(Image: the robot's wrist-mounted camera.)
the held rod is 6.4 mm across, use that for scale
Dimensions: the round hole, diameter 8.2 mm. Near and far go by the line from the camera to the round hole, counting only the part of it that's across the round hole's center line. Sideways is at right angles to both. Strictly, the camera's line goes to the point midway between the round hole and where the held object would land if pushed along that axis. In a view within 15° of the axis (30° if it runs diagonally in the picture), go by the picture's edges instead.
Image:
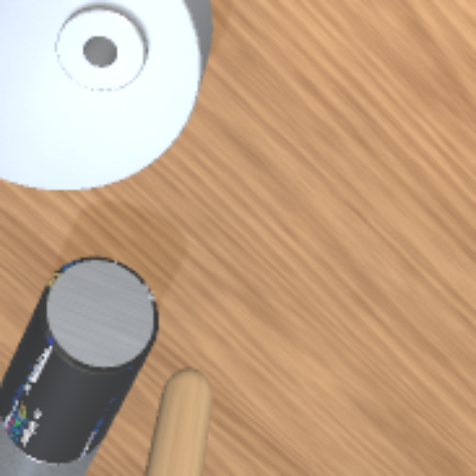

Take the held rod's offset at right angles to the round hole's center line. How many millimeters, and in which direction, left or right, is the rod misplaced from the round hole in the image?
32.6 mm, right

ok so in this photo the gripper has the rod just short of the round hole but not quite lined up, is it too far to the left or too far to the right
too far to the right

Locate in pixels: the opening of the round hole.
(100, 51)

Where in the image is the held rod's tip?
(190, 375)

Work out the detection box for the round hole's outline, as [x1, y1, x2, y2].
[83, 36, 117, 67]

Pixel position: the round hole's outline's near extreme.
(105, 37)

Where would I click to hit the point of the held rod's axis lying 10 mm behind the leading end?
(175, 460)

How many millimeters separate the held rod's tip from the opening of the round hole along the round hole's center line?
74.3 mm

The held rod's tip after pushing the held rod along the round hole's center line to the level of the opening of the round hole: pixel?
(245, 63)

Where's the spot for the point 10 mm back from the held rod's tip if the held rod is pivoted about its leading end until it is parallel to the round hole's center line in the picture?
(175, 460)
